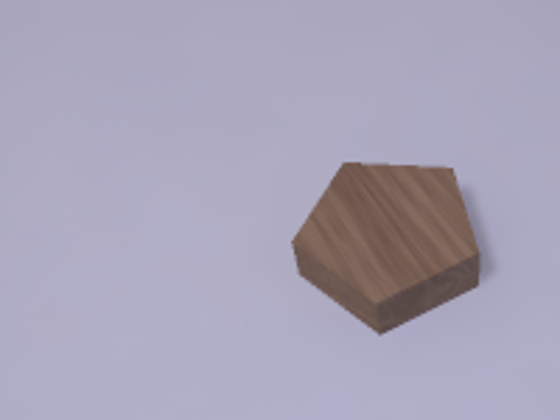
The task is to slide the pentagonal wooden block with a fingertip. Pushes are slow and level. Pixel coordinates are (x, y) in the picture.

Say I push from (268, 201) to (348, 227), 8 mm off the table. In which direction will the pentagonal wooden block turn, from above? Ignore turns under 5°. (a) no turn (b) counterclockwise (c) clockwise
a
